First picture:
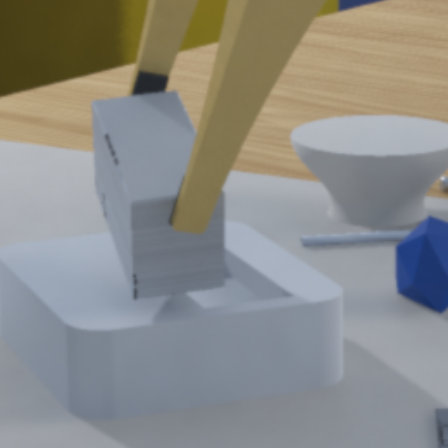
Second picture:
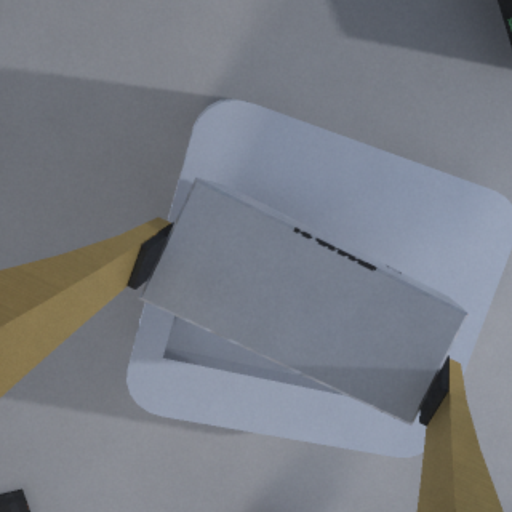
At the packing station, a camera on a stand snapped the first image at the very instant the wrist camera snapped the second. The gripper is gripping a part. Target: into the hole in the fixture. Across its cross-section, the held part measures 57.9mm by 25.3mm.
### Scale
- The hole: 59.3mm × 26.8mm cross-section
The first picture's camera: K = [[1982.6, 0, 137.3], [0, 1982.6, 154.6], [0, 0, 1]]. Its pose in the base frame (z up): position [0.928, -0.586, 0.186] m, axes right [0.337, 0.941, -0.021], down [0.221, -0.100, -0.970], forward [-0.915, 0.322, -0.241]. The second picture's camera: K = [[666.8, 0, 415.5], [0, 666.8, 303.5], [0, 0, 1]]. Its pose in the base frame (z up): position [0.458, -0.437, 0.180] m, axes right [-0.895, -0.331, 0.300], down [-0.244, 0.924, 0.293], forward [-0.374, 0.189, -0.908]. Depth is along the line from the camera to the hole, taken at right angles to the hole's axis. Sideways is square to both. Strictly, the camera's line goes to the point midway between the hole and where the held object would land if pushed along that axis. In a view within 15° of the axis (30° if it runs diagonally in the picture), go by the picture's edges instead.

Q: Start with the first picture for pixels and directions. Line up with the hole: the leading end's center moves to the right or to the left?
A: Right
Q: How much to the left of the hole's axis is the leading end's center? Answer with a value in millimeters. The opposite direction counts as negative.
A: 15
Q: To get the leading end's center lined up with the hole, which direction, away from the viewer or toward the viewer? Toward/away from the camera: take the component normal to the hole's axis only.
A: Away
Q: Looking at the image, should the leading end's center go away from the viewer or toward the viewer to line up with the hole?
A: Away
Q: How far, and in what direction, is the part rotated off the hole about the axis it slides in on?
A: 9 degrees clockwise
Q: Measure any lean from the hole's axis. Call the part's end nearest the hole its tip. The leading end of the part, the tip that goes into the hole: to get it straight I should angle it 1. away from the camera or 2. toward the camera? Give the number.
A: 2
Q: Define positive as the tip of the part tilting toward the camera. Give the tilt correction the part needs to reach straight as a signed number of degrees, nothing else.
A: 16
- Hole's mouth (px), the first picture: (209,272)
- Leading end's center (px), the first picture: (157,238)
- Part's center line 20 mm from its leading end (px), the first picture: (156,178)
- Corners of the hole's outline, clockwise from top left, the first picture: (131,250), (214,240), (294,296), (204,308)
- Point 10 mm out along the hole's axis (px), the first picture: (209,239)
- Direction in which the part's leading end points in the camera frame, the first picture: [0.03, 0.86, 0.50]
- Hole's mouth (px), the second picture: (294,335)
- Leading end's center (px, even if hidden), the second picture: (317,290)
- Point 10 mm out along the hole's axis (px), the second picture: (299,349)
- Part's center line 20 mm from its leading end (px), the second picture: (311,299)
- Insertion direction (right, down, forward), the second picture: [-0.30, -0.29, 0.91]
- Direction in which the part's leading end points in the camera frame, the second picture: [-0.09, -0.12, 0.99]
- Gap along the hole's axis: 12 mm
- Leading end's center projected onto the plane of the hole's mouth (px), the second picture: (309,276)
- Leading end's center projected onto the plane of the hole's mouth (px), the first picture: (158,280)
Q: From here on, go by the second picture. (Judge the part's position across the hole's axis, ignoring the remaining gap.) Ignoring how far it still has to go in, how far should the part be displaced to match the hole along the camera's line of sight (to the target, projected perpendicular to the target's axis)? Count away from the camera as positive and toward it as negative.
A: +13 mm
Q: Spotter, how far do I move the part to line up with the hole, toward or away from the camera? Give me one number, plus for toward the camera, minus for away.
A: -13 mm
